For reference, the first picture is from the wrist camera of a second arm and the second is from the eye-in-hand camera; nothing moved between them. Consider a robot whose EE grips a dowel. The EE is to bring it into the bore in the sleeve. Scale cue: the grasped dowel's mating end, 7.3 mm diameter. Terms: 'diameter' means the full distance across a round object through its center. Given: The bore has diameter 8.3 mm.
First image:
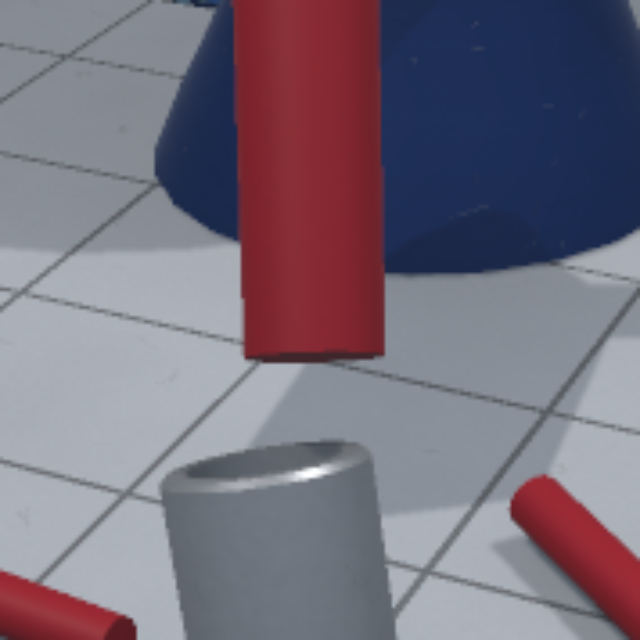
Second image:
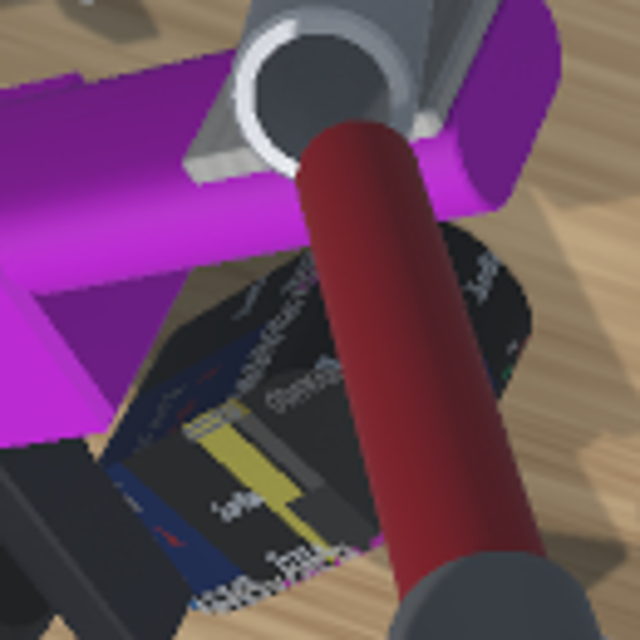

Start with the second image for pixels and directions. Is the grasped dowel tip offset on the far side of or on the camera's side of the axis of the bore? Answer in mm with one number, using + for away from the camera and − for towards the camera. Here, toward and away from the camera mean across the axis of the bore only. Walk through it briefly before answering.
The second image: tip at (358, 178), bore at (322, 101)
The first image: tip at (314, 357), bore at (264, 461)
Let g be the gap along the axis, d the offset away from the second image's camera, and s the offset to the right in the second image
s ≈ 2.9 mm
In the second image it looks 3.7 mm out along the axis: 0.41 g + 0.91 d - 0.02 s = 3.7
In the first image it looks 4.8 mm out along the axis: 0.99 g - 0.1 d + 0.11 s = 4.8
Solving: g = 4.7 mm, d = 2.0 mm
Final answer: 2.0

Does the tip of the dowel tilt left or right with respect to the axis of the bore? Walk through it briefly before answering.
Tip at (358, 178)
30 mm back along its center line: (437, 453)
If it were straight, that would be at (310, 441)
The difference has a component of 126.8 px right
At about 19.95 px/mm, that's 126.8 / 19.95 = 6.4 mm
Its tail end leans asin(6.4 / 30) = 12° that way, so its tip points left
Final answer: left

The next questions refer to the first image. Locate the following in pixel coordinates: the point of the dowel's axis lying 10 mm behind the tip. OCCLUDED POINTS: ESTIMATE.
(309, 154)

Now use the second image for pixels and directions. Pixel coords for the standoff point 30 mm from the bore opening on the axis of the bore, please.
(270, 347)

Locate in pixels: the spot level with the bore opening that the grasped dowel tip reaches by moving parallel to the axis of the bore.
(364, 144)

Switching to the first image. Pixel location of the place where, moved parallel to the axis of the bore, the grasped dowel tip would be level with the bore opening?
(327, 449)

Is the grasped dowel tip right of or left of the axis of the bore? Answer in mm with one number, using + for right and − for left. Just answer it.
3.4
